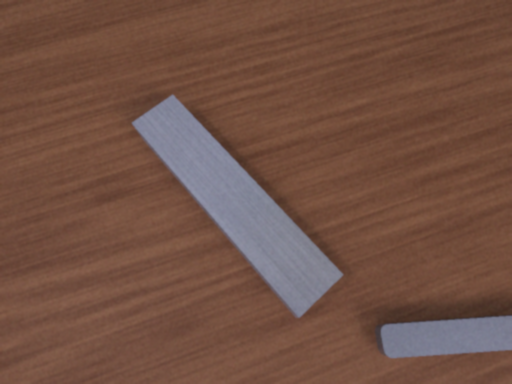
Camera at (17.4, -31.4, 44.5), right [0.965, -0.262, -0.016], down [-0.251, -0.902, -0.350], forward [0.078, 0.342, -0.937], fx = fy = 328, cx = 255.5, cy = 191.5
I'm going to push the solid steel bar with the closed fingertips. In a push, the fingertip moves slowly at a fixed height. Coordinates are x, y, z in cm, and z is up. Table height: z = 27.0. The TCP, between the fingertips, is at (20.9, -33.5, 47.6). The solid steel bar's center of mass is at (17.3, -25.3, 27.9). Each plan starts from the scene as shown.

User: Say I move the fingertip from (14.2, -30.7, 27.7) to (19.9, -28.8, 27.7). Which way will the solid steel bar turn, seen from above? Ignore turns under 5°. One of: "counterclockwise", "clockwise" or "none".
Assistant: counterclockwise

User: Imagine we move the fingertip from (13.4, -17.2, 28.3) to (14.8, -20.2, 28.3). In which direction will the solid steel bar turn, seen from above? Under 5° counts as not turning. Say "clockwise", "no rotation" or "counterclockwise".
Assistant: no rotation

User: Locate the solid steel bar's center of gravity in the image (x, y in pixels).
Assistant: (229, 197)

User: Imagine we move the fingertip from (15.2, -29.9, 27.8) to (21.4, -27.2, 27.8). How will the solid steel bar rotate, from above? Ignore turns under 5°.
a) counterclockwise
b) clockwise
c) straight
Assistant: a

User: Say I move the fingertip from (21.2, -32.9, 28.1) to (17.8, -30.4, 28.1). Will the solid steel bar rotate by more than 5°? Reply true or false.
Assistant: true

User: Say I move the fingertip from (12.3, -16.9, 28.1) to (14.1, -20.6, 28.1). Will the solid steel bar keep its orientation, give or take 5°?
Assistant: Yes.

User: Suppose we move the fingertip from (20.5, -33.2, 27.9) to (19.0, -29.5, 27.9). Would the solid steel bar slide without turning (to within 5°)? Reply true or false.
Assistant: true

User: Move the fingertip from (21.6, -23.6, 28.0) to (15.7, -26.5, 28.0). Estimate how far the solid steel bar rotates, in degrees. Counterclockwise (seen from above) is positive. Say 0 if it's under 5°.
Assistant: -29

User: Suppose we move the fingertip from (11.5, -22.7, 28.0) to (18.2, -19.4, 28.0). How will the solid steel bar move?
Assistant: It slides, and turns clockwise by about 40° (seen from above).

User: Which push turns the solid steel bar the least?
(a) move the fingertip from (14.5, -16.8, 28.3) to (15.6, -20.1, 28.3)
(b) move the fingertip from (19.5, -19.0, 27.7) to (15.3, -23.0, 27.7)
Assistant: (a)

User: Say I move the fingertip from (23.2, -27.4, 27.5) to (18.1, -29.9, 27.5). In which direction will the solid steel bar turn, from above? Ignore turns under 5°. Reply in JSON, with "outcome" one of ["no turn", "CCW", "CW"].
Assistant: {"outcome": "CW"}
